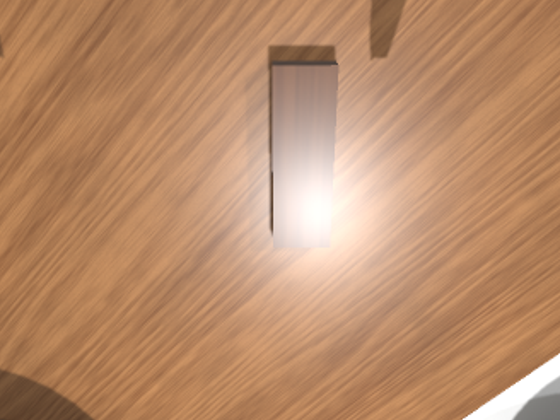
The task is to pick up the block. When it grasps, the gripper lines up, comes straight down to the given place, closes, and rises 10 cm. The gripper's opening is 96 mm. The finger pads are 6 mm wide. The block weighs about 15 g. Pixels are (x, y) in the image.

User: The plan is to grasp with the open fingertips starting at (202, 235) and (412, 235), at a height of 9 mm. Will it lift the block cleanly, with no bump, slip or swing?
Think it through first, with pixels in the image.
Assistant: Way in: clear.
The fingers overlap it by 4 mm from their tips.
Width at the pads: 25 mm
Once gripped, the pads press on it head-on.
Weight: about 15 g
Center of mass: (302, 159), 32 mm horizontally from the middle of where it's gripped
The pads can hold that.
Answer: Yes.
